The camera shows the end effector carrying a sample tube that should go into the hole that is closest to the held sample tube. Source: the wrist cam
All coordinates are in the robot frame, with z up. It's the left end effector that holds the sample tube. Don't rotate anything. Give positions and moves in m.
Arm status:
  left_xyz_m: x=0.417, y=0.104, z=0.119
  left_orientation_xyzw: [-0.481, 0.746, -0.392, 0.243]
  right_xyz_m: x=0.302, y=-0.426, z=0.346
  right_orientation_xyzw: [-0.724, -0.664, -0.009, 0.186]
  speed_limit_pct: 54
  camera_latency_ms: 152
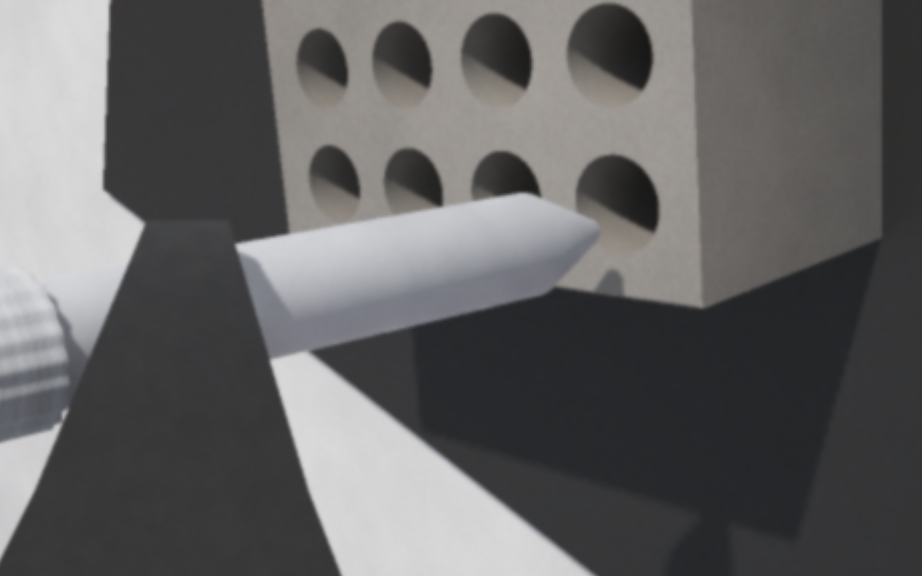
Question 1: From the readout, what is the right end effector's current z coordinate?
0.346 m

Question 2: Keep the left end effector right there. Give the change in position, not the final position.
x=0.000, y=0.000, z=0.000

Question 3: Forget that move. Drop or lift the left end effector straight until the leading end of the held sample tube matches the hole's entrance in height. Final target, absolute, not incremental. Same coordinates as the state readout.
x=0.417, y=0.104, z=0.111
